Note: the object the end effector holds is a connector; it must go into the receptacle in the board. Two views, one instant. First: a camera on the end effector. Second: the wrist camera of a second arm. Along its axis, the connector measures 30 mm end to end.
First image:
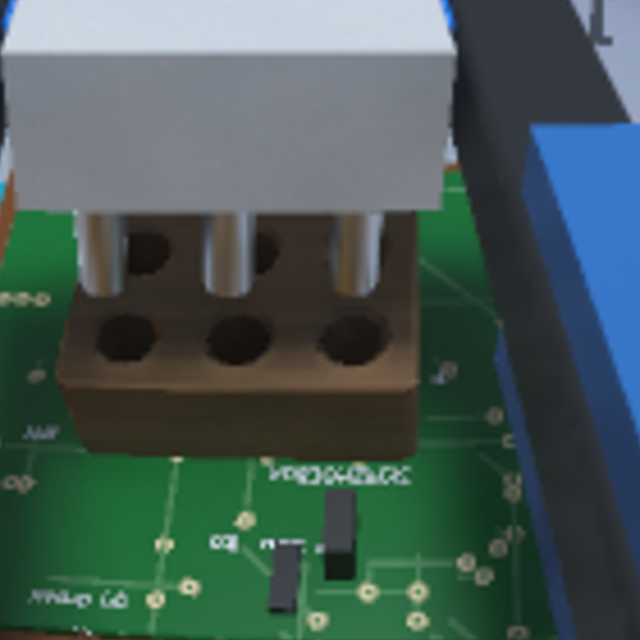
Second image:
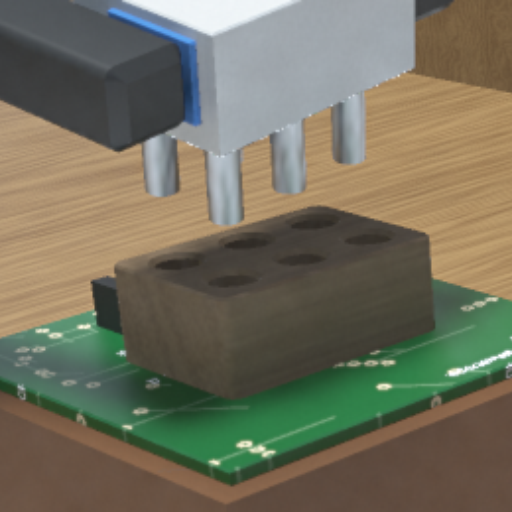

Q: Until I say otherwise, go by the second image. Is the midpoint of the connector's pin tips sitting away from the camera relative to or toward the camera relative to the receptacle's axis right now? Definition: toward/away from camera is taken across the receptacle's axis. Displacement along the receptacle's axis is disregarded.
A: Away
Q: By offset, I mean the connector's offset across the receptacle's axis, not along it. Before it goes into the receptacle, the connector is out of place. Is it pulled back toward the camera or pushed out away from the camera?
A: Pushed out
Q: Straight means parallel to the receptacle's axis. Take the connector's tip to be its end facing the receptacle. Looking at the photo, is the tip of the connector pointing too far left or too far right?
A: It's pointing too far left.
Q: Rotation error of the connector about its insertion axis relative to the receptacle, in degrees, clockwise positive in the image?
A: -6.3
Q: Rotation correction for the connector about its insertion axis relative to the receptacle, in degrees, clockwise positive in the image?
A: +6.3
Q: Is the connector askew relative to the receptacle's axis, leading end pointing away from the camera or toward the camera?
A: Away
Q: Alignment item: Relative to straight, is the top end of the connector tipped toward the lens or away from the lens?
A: The top end is tipped 12.3° toward the lens.
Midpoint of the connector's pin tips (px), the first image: (228, 243)
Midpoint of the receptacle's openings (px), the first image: (242, 291)
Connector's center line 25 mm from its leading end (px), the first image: (228, 25)
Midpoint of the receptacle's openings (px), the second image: (273, 248)
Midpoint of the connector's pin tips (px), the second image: (257, 172)
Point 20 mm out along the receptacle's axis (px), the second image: (259, 105)
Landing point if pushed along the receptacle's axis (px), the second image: (264, 245)
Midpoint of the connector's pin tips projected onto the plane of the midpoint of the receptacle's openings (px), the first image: (239, 306)
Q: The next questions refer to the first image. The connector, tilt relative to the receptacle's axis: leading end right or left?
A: Left
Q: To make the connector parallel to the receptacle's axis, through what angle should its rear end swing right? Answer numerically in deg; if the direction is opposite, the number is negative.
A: -7.8
